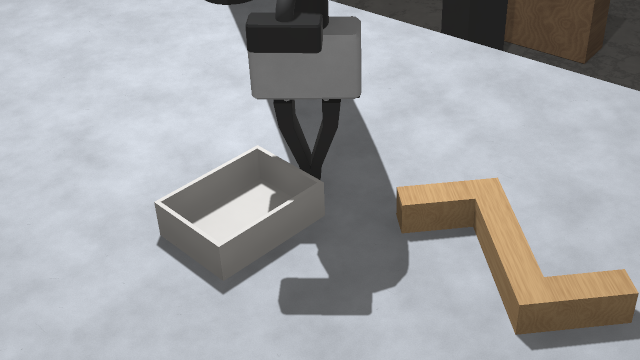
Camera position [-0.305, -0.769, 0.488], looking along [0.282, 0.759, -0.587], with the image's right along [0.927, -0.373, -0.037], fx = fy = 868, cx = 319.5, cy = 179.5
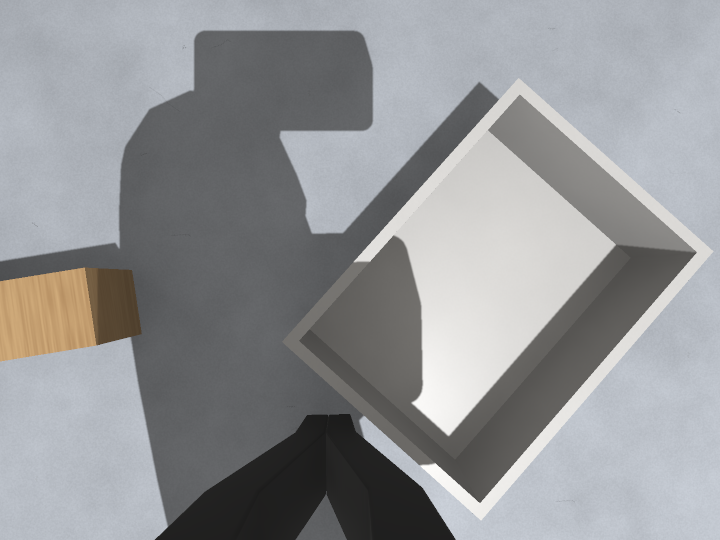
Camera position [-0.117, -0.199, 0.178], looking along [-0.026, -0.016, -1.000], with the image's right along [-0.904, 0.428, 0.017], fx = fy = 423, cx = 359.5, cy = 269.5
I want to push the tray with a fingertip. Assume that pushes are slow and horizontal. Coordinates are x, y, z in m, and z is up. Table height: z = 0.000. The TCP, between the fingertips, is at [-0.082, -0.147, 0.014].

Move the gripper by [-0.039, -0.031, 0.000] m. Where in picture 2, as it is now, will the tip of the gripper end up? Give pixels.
[385, 326]

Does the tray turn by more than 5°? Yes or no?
Yes

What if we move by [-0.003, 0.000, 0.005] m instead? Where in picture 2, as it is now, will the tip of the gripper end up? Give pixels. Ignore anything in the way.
[335, 443]

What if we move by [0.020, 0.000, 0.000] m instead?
[280, 466]
